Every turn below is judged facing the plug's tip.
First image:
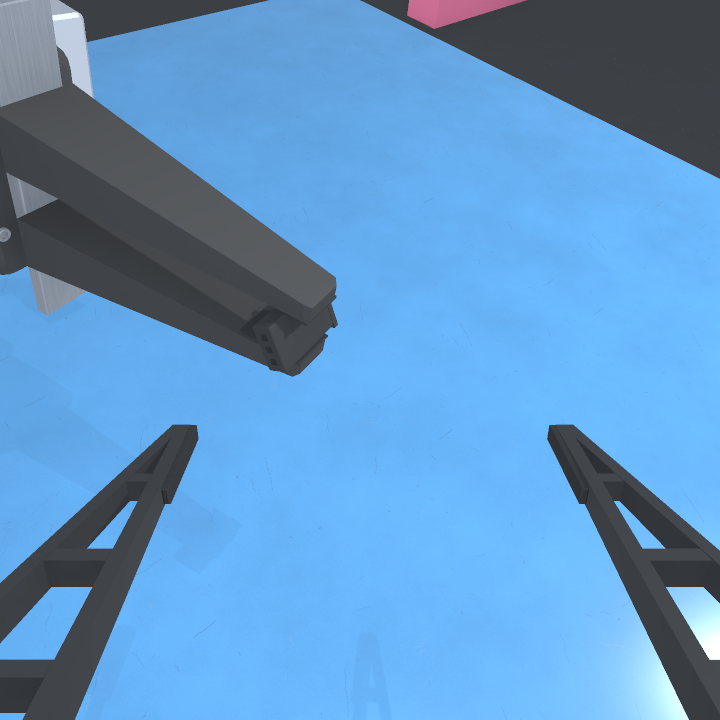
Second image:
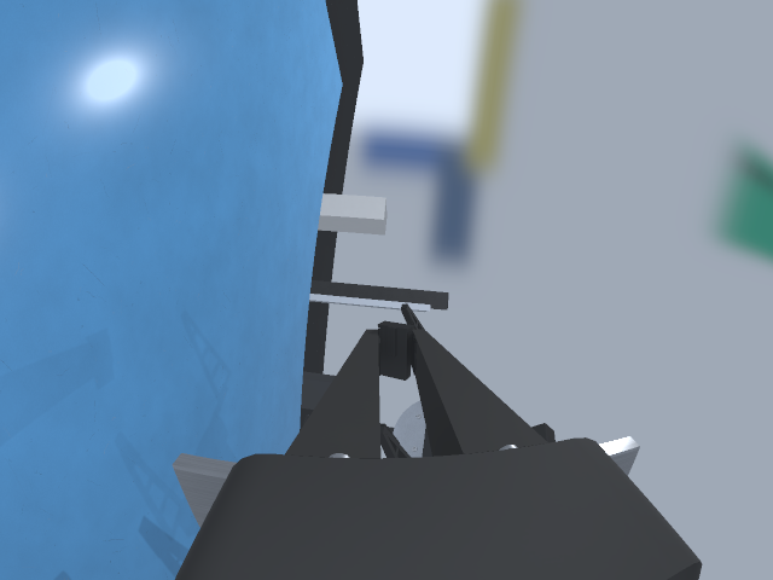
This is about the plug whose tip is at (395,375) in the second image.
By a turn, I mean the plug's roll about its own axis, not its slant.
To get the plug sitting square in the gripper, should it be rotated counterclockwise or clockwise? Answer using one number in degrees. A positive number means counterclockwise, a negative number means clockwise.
-30

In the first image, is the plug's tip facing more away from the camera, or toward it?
Toward
